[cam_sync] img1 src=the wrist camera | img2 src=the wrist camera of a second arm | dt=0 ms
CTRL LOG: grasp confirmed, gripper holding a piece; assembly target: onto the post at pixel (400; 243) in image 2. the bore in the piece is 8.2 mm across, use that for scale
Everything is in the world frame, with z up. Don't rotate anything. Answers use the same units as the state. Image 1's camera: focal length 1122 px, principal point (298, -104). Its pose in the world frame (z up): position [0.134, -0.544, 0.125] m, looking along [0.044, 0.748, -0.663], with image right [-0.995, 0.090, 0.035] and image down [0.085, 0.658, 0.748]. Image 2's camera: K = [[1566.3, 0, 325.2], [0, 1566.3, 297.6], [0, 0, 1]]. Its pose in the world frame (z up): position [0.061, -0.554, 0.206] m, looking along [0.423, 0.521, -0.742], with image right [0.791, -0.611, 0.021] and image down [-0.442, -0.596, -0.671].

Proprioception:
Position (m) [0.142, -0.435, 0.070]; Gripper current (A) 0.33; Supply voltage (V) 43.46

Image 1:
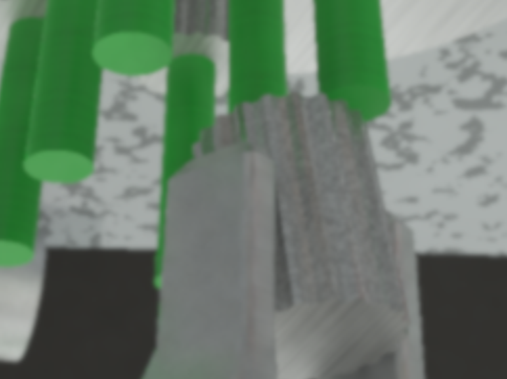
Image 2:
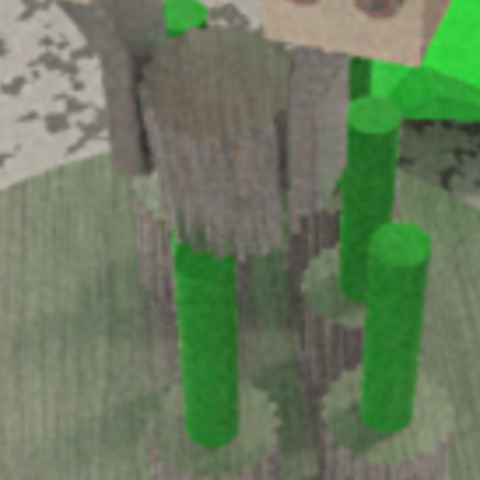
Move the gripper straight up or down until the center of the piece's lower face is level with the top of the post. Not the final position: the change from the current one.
[0.000, 0.000, -0.001]
